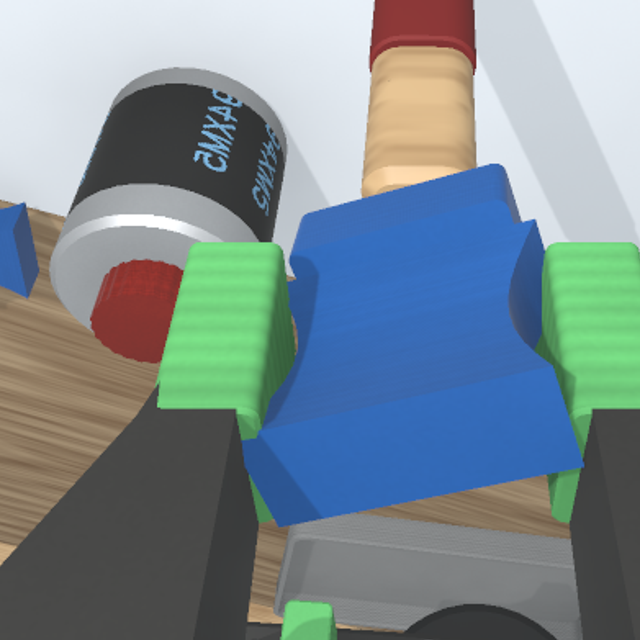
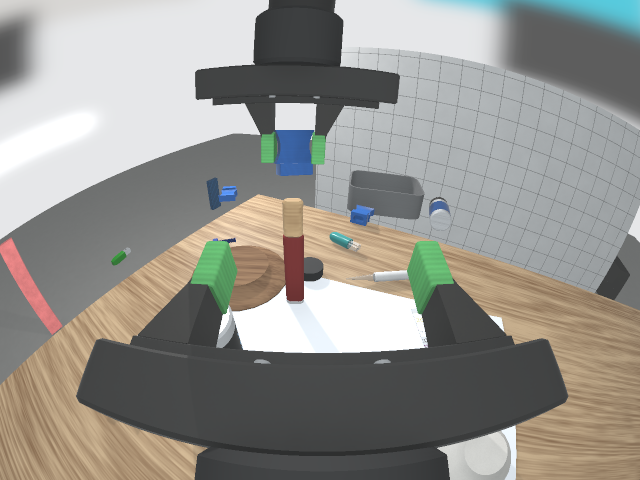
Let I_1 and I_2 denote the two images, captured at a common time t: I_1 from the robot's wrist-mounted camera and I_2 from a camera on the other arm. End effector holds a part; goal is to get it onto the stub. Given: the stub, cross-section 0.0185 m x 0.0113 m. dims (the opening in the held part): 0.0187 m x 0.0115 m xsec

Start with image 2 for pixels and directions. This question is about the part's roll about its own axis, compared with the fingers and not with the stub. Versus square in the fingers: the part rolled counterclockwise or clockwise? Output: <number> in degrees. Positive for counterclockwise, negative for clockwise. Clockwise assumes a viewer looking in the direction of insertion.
18

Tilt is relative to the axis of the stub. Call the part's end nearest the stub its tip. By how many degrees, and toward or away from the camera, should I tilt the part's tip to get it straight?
14 degrees, away from the camera.

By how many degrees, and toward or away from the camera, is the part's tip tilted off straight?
14 degrees, toward the camera.

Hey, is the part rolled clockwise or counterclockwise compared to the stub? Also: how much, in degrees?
19° counterclockwise

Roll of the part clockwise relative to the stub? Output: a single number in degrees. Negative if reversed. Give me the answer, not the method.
-19

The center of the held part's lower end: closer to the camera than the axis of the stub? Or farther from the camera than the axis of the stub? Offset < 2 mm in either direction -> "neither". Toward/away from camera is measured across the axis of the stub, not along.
Farther

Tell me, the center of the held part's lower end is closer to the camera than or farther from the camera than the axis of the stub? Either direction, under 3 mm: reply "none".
Farther
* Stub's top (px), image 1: (419, 201)
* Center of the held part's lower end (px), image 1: (422, 253)
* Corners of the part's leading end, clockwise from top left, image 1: (297, 214), (502, 159), (543, 291), (351, 337)
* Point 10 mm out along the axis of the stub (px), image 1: (418, 247)
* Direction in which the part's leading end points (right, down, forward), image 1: [0.05, -0.52, 0.85]
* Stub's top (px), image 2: (292, 199)
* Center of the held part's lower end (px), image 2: (294, 174)
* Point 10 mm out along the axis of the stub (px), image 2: (292, 189)
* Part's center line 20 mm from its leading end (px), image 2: (293, 151)
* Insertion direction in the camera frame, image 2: [-0.04, 0.83, 0.55]
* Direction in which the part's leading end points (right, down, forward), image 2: [0.00, 0.94, 0.33]
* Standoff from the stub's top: 20.2 mm
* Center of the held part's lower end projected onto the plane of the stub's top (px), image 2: (294, 195)
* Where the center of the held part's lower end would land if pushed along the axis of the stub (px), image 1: (424, 157)
